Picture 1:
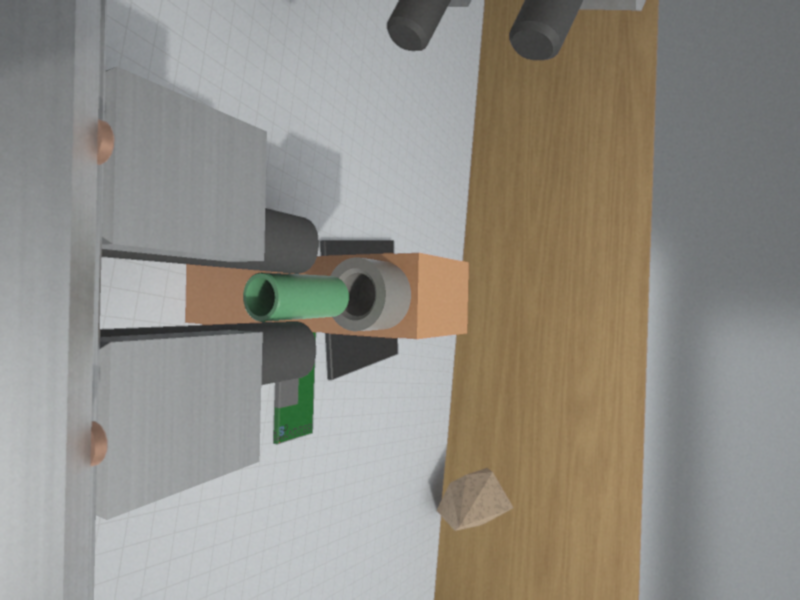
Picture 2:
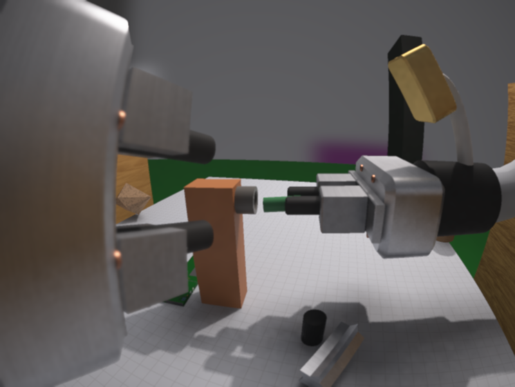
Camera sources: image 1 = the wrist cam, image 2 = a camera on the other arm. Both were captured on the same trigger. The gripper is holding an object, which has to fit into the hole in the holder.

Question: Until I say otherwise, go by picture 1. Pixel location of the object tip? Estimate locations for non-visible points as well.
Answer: [331, 296]
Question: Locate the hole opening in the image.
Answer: [354, 294]
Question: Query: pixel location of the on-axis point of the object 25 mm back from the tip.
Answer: [266, 297]
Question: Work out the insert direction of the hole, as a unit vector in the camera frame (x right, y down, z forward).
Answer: [0.52, 0.01, 0.86]
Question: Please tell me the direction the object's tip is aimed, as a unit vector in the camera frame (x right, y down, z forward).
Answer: [0.45, -0.01, 0.89]
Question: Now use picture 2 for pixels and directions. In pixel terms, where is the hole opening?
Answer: [255, 200]
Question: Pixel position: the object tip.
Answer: [263, 204]
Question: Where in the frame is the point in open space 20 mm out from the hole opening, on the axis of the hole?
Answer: [283, 201]
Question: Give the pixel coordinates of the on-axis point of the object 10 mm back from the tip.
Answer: [277, 204]
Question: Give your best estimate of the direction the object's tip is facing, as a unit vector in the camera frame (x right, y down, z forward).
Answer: [-0.98, 0.05, 0.17]
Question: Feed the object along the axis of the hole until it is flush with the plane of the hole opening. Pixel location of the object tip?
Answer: [256, 204]
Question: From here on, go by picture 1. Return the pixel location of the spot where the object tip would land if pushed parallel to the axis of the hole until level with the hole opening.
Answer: [344, 296]
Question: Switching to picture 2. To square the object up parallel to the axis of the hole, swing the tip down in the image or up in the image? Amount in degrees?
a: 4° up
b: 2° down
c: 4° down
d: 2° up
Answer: a
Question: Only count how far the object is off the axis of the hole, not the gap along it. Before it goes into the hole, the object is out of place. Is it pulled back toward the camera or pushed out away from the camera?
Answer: Pushed out
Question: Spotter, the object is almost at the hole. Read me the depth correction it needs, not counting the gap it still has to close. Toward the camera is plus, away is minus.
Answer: +1.9 mm
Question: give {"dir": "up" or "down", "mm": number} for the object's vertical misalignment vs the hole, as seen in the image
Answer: {"dir": "down", "mm": 3.1}
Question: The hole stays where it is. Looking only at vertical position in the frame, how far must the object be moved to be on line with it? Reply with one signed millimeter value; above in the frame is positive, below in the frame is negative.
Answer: +3.1 mm
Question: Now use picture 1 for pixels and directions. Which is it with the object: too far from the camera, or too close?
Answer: Too far from the camera, 3.6 mm.
